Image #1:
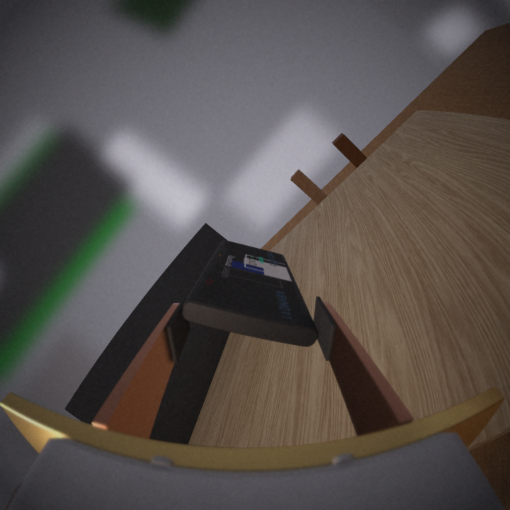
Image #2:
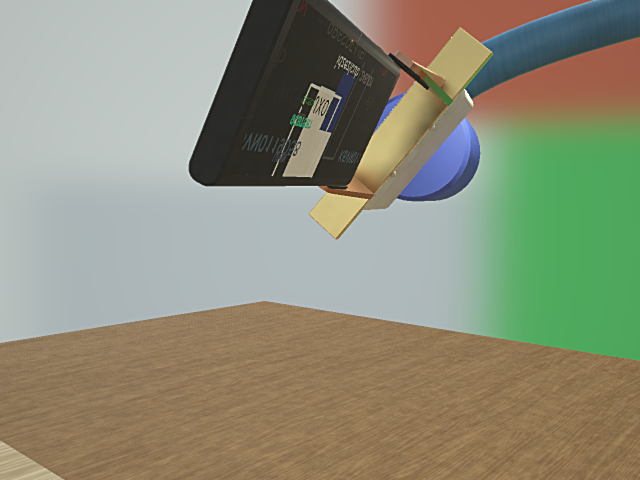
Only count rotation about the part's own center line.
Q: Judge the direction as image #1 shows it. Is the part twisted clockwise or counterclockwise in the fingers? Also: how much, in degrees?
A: 14.9 deg clockwise
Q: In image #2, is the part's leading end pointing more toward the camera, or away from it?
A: toward
